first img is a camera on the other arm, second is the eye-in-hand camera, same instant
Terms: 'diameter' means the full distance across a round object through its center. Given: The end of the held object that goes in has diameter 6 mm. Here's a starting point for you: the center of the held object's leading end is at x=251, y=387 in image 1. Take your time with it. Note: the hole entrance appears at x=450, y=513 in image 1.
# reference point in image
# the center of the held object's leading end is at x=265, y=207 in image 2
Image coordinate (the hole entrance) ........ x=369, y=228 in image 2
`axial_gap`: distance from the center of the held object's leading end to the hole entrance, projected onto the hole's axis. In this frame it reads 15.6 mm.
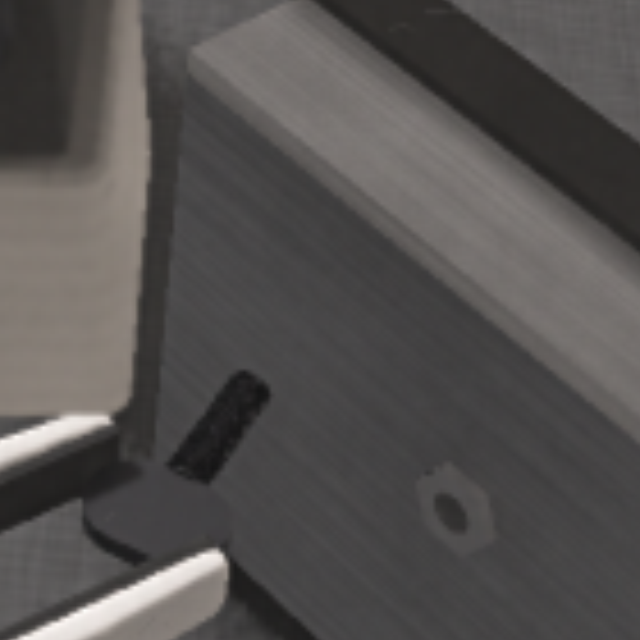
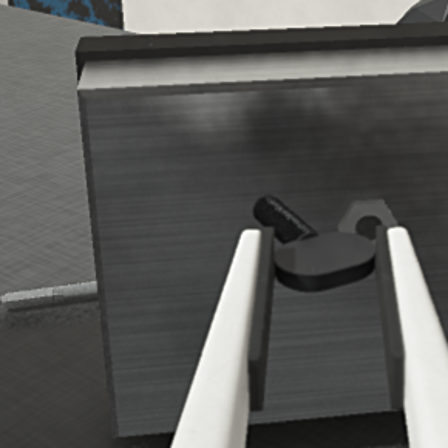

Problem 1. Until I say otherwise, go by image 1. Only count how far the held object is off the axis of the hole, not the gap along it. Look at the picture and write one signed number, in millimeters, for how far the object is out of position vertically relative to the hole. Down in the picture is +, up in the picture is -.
-27.3 mm

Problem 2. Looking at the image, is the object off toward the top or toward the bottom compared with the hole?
It's off toward the top of the image.

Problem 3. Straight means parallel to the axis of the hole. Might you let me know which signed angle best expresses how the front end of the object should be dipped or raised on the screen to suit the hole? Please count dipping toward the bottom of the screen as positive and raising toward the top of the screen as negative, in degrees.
+19°

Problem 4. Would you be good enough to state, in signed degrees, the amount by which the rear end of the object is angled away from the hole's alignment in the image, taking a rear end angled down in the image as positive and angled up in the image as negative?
+19°

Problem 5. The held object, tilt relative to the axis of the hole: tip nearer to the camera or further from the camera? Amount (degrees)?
9° further
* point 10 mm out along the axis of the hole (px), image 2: x=377, y=248
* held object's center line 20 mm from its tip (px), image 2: x=312, y=250
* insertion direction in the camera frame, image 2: [-0.15, -0.34, 0.93]
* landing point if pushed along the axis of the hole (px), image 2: x=259, y=177
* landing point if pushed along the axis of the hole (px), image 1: x=340, y=334

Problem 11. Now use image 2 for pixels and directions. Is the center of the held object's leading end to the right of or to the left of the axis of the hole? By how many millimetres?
19.3 mm left

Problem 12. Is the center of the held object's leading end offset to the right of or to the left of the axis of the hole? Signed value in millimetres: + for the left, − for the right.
19.3
